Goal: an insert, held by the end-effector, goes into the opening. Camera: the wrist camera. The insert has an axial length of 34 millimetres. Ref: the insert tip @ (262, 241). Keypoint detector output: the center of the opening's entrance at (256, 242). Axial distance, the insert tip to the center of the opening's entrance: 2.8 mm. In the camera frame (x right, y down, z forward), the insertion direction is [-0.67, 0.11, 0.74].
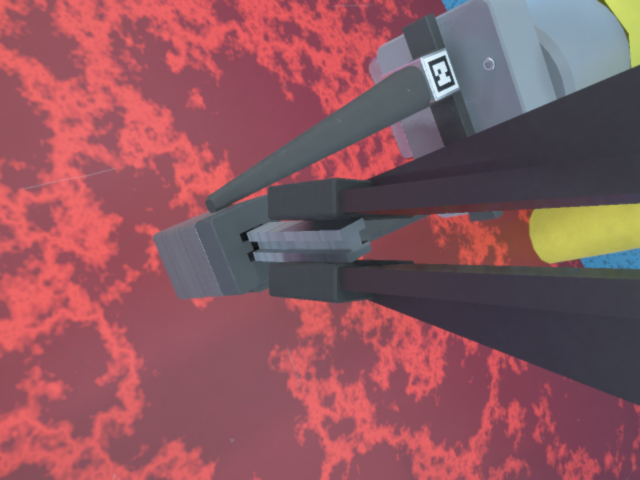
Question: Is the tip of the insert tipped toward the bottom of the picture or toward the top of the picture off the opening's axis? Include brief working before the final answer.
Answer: Tip at (262, 241)
30 mm back along its center line: (342, 240)
If it were straight, that would be at (341, 225)
The difference has a component of 14.8 px toward the bottom of the picture
At about 4.42 px/mm, that's 14.8 / 4.42 = 3.3 mm
Its back end leans asin(3.3 / 30) = 6° that way, so its tip points toward the top of the picture
Answer: Up
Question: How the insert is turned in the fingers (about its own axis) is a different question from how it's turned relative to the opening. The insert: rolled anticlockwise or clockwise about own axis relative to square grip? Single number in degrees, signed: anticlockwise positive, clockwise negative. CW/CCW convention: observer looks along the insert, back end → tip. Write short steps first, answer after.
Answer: Across its tip, its midline runs from (258, 227) to (267, 255)
Square in the fingers, that would run from (262, 226) to (262, 256)
So it's rolled about 21° anticlockwise
Answer: 21
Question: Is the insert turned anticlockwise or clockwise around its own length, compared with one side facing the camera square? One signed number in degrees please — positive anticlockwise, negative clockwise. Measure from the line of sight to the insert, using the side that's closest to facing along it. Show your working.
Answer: Across its tip, its midline runs from (258, 227) to (267, 255)
Square to the camera, that would run from (262, 226) to (262, 256)
So it's rolled about 21° anticlockwise
Answer: 21
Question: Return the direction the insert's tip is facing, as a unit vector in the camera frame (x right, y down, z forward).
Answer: [-0.67, 0.00, 0.74]
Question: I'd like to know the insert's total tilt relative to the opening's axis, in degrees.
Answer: 6 degrees
